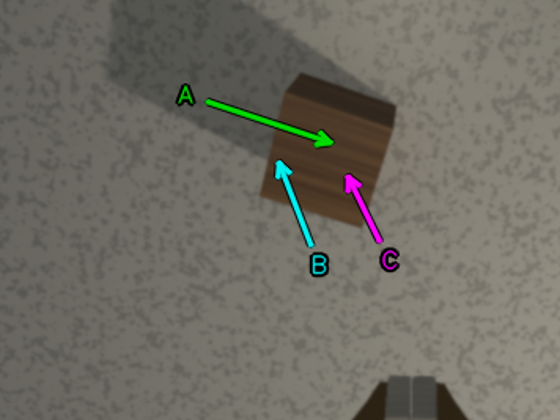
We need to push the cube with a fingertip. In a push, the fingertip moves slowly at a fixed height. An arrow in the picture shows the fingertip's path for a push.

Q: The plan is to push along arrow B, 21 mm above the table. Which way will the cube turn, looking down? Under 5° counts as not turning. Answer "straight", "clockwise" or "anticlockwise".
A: clockwise
